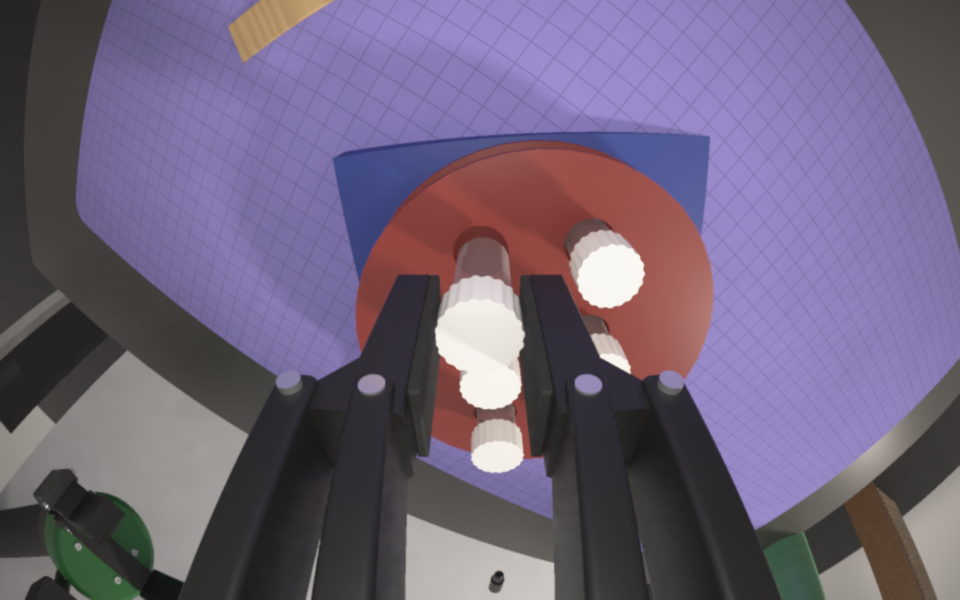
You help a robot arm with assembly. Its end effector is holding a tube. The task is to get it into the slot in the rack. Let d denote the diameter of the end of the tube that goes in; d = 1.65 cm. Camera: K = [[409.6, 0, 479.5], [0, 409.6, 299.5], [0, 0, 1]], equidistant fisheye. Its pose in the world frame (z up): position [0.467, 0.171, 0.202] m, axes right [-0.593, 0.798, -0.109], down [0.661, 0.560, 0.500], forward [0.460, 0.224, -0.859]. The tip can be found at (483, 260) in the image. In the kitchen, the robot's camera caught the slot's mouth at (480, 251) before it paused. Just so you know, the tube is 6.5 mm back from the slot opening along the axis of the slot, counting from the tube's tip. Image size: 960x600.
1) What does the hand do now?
It's lined up and straight, so guide it straight in.
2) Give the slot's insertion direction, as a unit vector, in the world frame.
[0.07, -0.08, -0.99]
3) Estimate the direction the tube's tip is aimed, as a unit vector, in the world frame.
[0.07, -0.05, -1.00]
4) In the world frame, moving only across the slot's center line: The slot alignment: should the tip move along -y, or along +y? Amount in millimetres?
-y, 1 mm
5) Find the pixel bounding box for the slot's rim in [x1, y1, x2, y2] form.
[452, 225, 508, 276]
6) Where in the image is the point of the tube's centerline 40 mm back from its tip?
(479, 325)
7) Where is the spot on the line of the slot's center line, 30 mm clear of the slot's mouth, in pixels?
(480, 294)
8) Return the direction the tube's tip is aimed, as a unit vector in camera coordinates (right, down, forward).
[0.03, -0.48, 0.88]
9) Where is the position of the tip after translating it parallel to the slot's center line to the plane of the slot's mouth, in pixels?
(483, 252)
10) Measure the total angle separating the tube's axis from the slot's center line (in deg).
2°
